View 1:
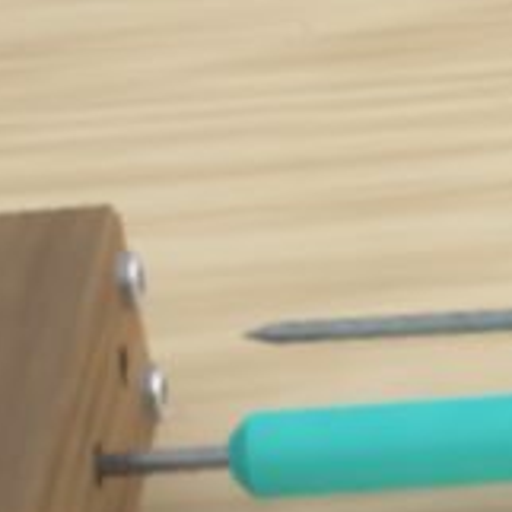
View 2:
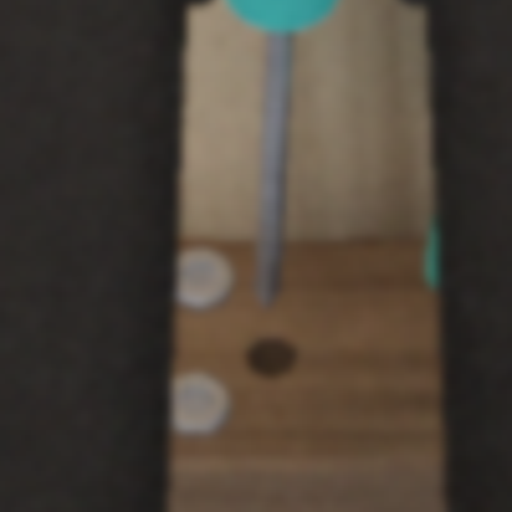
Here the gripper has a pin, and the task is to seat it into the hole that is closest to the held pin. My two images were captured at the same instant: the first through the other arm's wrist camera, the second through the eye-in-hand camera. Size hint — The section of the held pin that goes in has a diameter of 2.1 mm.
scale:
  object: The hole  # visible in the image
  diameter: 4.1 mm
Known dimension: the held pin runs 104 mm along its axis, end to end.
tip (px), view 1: (241, 335)
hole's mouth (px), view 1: (124, 365)
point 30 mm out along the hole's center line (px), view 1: (439, 342)
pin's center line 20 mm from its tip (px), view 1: (453, 323)
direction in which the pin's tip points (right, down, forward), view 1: [-0.99, 0.04, 0.12]
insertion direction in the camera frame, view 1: [-0.99, 0.06, 0.09]
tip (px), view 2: (266, 308)
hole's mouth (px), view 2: (271, 355)
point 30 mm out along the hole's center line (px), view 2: (265, 157)
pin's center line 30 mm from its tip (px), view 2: (276, 90)
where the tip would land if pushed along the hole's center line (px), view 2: (268, 377)
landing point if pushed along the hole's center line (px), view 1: (120, 344)

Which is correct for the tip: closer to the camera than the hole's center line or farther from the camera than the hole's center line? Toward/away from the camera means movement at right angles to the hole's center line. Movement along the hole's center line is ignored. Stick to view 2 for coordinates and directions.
closer

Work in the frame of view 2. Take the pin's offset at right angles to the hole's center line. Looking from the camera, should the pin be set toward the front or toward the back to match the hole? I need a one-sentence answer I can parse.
It should be set toward the back.

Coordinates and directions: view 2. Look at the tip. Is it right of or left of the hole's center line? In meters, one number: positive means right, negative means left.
-0.0003
